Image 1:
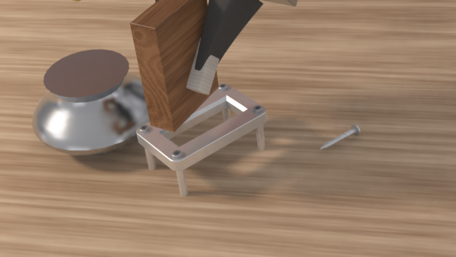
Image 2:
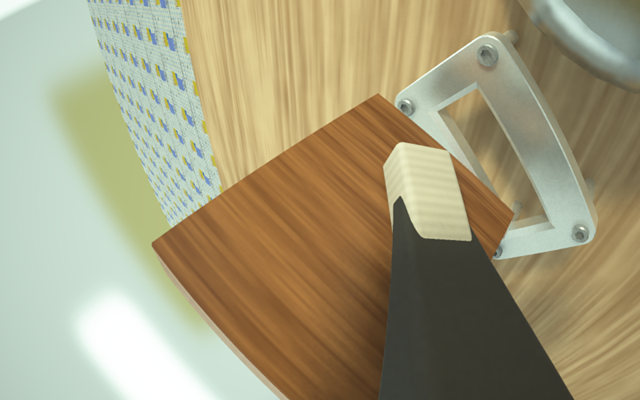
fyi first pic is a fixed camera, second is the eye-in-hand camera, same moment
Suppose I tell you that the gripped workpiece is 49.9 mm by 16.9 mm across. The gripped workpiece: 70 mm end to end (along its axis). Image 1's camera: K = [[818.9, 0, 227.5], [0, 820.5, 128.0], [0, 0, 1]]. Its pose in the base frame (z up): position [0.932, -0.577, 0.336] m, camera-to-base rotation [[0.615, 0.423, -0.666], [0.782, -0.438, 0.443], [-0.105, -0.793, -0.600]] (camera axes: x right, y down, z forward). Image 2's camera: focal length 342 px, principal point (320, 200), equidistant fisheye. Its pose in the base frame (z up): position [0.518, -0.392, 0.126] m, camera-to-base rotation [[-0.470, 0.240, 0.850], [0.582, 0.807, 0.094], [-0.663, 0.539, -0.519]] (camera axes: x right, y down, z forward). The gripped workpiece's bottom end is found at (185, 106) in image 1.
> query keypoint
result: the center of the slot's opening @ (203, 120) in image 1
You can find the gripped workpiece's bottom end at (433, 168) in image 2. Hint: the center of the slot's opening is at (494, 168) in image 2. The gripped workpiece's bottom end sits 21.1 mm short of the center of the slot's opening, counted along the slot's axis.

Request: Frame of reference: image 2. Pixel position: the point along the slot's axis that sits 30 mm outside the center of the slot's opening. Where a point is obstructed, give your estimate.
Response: (459, 222)
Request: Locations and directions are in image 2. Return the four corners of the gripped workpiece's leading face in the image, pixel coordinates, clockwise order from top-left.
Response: (378, 92), (515, 212), (479, 240), (359, 132)
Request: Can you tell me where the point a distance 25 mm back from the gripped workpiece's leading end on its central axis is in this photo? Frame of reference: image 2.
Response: (385, 219)
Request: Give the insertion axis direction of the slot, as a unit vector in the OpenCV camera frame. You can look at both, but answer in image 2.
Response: [0.66, -0.54, 0.52]
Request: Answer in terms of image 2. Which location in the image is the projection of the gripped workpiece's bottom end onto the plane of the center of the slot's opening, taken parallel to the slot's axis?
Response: (461, 137)
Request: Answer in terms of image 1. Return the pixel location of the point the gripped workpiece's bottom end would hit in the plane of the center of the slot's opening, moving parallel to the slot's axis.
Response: (190, 133)
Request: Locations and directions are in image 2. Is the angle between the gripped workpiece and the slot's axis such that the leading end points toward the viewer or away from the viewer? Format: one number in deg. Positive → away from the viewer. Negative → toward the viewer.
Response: 0
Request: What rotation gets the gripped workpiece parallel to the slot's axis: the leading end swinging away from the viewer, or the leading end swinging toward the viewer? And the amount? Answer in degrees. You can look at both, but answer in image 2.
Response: 0 degrees
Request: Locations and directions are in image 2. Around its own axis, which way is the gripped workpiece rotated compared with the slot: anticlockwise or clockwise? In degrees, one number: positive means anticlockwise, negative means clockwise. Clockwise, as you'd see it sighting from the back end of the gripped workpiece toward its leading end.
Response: +21
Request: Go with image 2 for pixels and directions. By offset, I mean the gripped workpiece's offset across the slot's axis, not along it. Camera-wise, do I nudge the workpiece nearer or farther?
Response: farther
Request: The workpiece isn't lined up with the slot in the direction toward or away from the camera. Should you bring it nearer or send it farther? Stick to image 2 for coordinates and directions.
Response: Farther
